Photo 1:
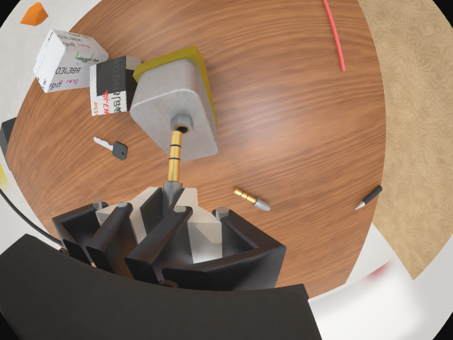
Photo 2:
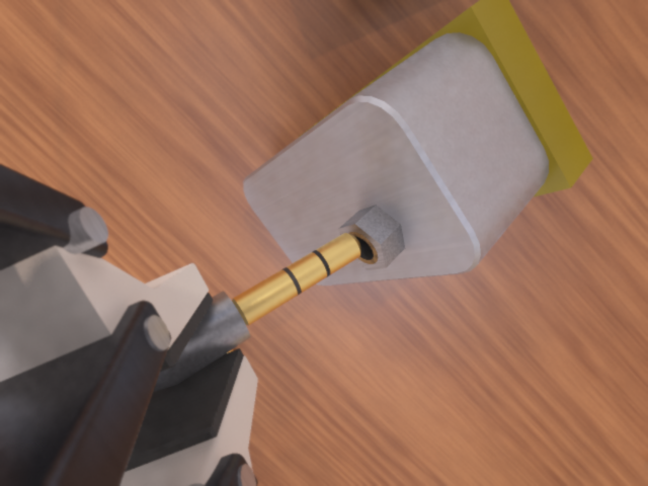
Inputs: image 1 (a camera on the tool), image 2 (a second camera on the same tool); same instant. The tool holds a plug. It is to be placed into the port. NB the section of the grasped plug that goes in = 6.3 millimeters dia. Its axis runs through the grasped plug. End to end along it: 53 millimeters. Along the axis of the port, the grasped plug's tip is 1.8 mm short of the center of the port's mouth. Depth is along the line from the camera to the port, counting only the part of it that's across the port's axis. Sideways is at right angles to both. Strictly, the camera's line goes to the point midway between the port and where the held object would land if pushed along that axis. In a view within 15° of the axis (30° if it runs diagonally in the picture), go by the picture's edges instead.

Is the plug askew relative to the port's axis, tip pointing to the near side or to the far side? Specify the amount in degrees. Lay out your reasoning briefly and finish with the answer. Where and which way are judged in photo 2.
If it were straight, the plug would be seen about 60° from end-on
It's seen about 66° from end-on
Its tail end leans 66 - 60 = 6° to the far side, so its tip points to the near side
Answer: near side, 6°

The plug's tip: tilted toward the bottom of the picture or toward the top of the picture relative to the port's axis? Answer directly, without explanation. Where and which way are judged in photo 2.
down

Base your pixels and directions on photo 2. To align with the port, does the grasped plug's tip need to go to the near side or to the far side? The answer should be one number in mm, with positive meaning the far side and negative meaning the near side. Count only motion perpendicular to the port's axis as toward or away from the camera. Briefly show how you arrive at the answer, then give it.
Photo 2: tip at (354, 243), port at (361, 248)
Photo 1: tip at (177, 131), port at (182, 130)
Let g be the gap along the axis, d the offset away from photo 2's camera, and s the offset downward in photo 2
s ≈ -1.9 mm
In photo 2 it looks 0.3 mm out along the axis: 0.86 g + 0.51 d + 0.01 s = 0.3
In photo 1 it looks -2.9 mm across the axis (right is positive): 0.61 d + 0.79 s = -2.9
Solving: g = 1.7 mm, d = -2.3 mm
Answer: +2.3

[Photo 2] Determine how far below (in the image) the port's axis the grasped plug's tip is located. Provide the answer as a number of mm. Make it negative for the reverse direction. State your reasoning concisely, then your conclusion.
Tip at (354, 243), port at (361, 248)
Gap along the axis ≈ 1.8 mm
Pushed straight in, it lands at (359, 238)
Its miss has a component of 8.3 px toward the top of the picture
Scale that way ≈ 4.42 px/mm
Offset = 8.3 / 4.42 = 1.9 mm
Answer: -1.9
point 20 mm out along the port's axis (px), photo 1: (182, 160)
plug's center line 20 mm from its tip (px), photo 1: (174, 165)
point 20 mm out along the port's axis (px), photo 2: (301, 305)
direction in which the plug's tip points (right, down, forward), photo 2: [0.81, -0.47, 0.35]
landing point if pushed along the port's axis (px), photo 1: (177, 129)

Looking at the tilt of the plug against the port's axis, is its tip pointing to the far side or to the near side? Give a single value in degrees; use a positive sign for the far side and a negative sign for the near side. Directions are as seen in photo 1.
-12

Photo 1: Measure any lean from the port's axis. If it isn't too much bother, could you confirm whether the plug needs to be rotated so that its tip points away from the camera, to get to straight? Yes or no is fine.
Yes
